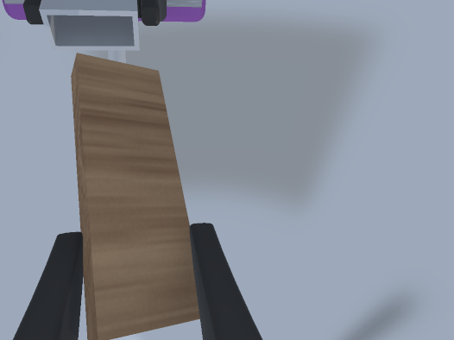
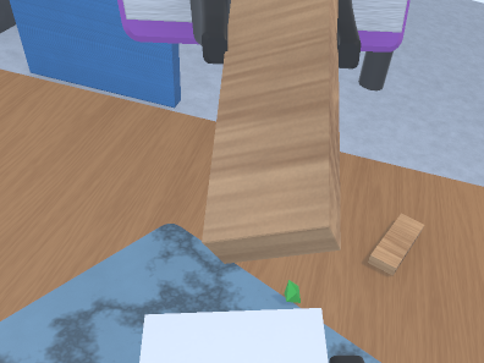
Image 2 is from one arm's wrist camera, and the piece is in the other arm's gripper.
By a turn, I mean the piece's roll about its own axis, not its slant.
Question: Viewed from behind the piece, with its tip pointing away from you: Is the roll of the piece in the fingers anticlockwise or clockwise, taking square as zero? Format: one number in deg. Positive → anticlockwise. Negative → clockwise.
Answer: -22
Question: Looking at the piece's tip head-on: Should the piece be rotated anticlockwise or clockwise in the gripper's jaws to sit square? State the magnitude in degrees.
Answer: clockwise, 22 degrees
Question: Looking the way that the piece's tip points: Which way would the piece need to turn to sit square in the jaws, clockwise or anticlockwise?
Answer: anticlockwise
